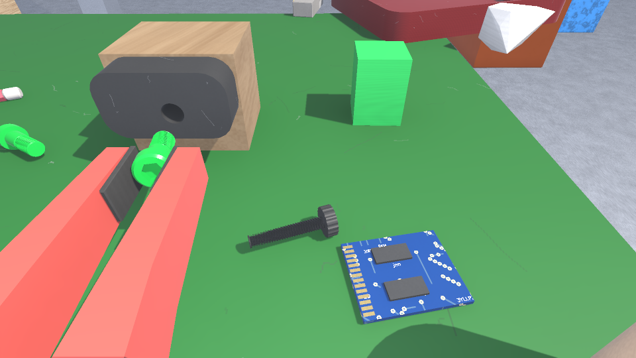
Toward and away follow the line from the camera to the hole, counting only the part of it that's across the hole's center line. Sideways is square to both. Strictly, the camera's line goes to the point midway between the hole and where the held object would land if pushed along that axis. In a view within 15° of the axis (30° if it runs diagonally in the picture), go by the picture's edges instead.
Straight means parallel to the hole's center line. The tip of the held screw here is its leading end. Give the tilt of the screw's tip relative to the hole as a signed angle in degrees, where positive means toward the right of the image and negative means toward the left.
-4°

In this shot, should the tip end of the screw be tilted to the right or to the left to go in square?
It should be tilted to the right.

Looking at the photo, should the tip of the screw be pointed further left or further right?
It should be pointed further right.

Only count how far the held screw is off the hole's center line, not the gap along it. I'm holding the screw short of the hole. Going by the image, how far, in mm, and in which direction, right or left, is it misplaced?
3 mm, right

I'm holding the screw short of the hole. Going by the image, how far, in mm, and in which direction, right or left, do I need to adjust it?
3 mm, left

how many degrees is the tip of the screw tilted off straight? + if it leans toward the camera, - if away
-16°
